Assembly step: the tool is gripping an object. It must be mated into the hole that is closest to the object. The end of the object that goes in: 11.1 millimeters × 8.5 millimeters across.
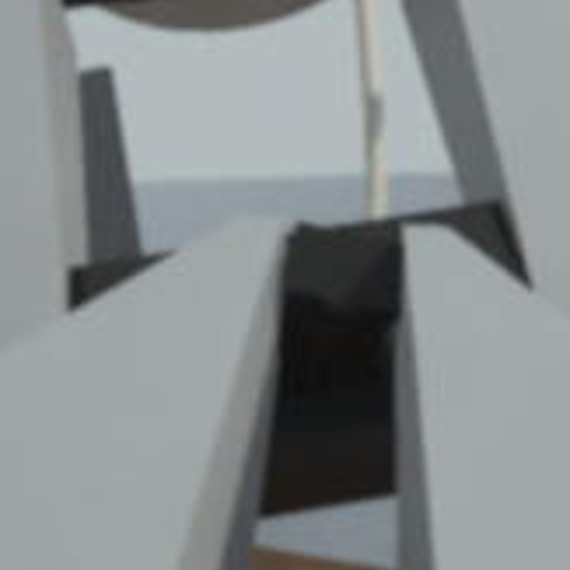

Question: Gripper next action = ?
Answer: Swing the object's tail end 11° left, pivoting on its leading end. Roll it 18° counterclockwise, as seen from its tail end. Then slide it straight in.
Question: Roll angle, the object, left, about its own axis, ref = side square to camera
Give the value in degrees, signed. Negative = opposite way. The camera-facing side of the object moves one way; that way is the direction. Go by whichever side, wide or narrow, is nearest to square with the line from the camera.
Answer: -9
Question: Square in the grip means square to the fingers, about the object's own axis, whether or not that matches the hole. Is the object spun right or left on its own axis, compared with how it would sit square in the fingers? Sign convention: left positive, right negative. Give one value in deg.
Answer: 4
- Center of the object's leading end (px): [325, 335]
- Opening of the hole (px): [325, 354]
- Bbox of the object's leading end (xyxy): [273, 295, 375, 377]
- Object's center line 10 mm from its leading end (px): [340, 288]
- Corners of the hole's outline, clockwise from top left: [273, 329], [365, 314], [380, 379], [284, 395]
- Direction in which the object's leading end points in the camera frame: [-0.14, 0.68, 0.72]
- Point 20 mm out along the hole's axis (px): [323, 262]
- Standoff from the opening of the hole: 4 mm
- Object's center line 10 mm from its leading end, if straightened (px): [323, 290]
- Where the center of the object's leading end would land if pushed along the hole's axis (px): [325, 354]
